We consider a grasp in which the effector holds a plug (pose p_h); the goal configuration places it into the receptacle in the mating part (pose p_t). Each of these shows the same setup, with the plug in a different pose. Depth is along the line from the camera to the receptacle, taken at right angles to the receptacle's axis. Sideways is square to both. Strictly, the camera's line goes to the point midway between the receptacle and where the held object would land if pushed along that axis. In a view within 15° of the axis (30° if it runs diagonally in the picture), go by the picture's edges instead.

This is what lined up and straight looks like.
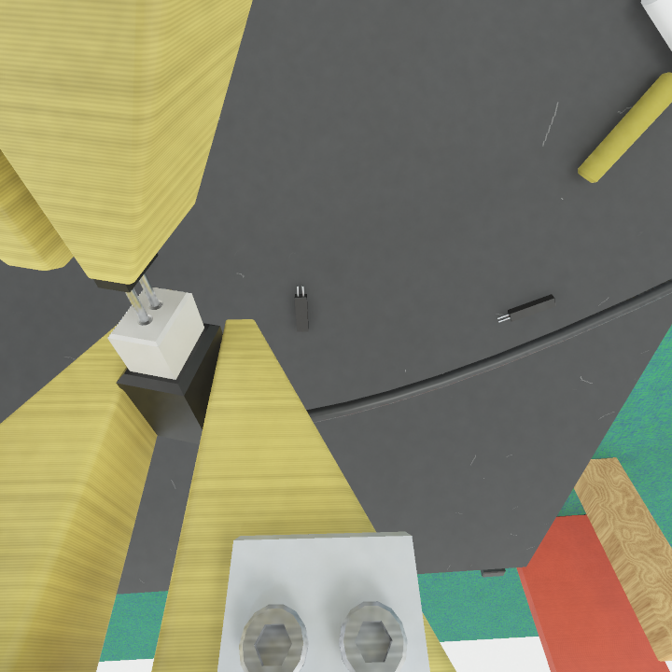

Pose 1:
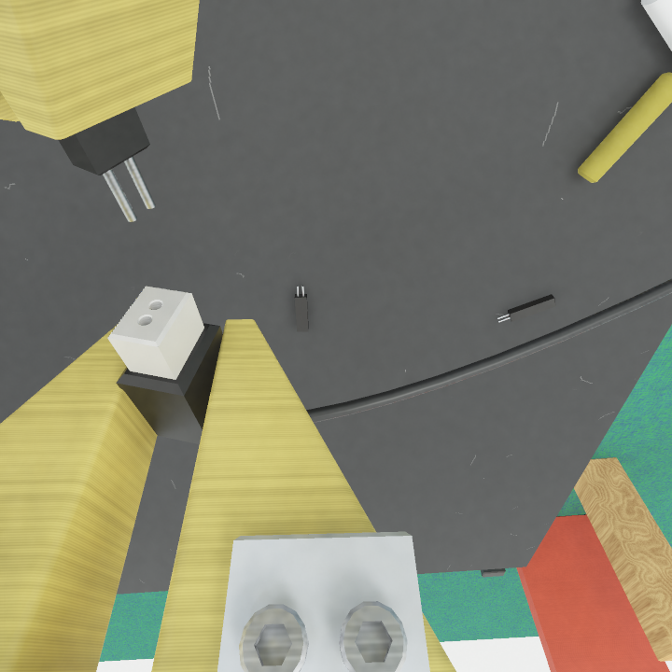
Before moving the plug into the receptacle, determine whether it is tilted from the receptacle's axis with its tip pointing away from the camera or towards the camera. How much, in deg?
0°
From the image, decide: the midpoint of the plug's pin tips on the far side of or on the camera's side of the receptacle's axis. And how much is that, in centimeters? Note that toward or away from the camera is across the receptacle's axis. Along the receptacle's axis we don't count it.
far side, 0.3 cm
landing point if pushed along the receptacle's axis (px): [172, 286]
